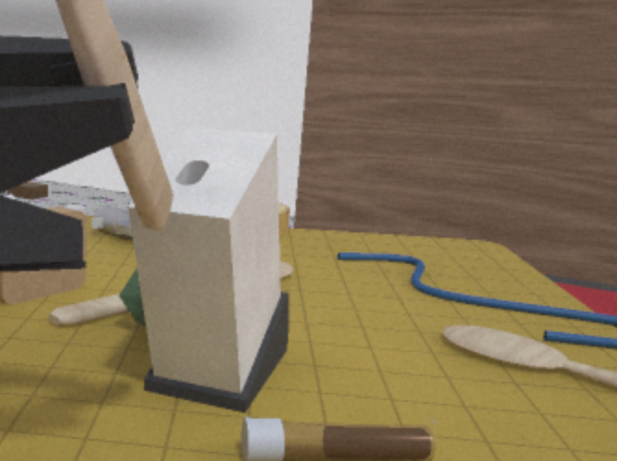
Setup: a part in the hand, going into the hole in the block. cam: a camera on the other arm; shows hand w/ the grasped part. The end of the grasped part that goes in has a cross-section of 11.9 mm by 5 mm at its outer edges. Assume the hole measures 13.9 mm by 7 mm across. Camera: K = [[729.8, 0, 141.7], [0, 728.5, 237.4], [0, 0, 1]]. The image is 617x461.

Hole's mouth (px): [192, 172]
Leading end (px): [161, 218]
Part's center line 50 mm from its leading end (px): [99, 54]
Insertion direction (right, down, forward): [0.12, 0.83, 0.55]
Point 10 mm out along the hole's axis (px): [189, 139]
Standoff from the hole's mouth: 5.1 mm
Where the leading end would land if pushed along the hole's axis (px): [164, 236]
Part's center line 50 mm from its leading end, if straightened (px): [134, 2]

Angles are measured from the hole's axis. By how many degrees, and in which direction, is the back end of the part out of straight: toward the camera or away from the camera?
20°, toward the camera

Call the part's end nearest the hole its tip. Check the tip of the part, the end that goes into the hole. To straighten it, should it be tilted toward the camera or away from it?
Toward the camera

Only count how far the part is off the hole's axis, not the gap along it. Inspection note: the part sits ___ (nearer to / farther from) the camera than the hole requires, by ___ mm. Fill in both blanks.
Nearer to, 29.6 mm

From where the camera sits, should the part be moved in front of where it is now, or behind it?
behind

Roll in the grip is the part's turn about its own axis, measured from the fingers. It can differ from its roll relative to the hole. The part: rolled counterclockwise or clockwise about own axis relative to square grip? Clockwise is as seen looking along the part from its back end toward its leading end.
Clockwise
